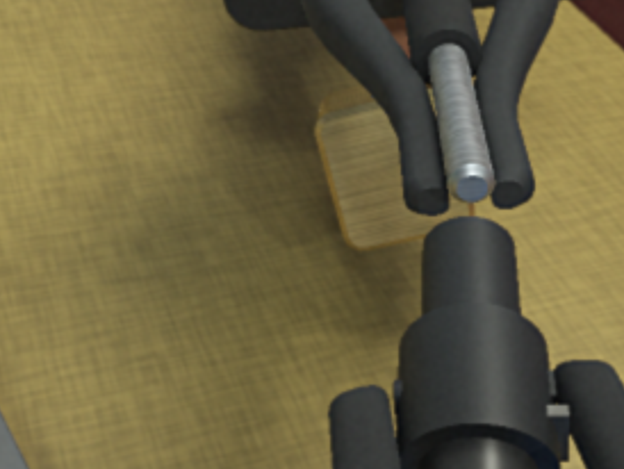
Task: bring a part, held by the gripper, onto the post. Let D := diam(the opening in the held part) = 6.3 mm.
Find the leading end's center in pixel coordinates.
[468, 248]
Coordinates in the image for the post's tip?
[472, 188]
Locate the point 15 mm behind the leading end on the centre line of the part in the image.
[472, 355]
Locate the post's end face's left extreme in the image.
[456, 191]
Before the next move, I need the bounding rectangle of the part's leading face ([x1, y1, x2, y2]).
[421, 214, 515, 280]
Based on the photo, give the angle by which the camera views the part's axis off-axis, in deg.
44°
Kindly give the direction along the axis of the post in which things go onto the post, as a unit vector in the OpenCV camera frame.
[0.02, -0.49, 0.87]
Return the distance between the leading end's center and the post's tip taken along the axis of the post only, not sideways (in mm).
15 mm
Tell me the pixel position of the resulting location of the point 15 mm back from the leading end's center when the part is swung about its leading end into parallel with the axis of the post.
[484, 341]
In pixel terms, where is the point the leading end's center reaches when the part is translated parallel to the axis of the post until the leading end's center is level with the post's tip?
[455, 171]
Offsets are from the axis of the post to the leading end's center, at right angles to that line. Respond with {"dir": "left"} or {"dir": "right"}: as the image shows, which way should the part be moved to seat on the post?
{"dir": "right"}
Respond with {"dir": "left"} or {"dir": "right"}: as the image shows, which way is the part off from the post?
{"dir": "left"}
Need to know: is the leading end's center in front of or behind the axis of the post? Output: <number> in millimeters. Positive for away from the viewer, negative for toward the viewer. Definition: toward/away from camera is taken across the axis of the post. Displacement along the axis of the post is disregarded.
-3
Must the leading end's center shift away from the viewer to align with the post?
Yes
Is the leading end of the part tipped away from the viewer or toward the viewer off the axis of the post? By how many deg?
Toward, 6°
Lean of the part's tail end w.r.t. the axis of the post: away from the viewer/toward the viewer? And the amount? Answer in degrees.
Away, 6°
